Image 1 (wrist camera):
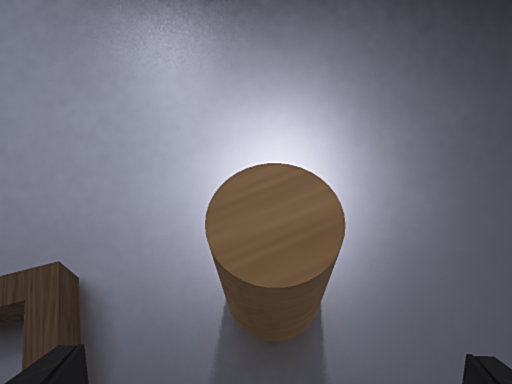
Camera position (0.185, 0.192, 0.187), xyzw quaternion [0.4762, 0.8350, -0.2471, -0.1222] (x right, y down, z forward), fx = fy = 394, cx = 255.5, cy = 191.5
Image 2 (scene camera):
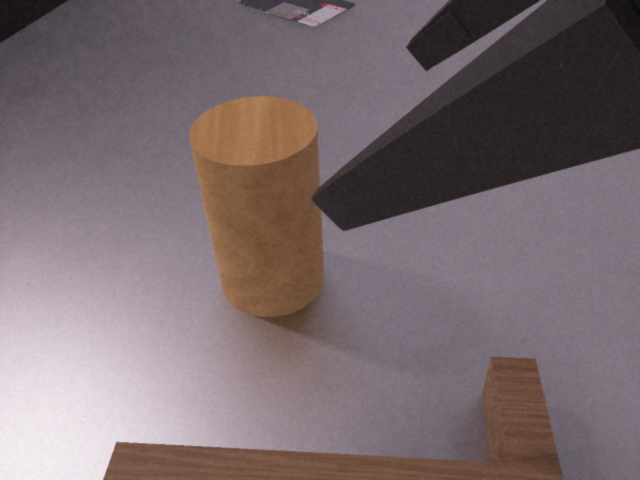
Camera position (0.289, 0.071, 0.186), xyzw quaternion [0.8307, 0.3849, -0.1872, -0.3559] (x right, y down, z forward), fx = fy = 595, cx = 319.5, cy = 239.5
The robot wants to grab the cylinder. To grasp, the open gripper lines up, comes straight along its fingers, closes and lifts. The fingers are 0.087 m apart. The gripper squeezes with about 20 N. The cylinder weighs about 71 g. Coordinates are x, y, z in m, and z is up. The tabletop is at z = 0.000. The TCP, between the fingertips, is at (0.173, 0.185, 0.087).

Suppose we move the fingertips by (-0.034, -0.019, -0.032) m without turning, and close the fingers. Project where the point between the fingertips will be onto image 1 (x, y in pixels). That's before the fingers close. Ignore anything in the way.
(271, 264)

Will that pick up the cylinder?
Yes.

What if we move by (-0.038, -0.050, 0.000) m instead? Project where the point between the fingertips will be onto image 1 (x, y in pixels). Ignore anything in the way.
(194, 167)

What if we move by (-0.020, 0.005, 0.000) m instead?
(328, 308)
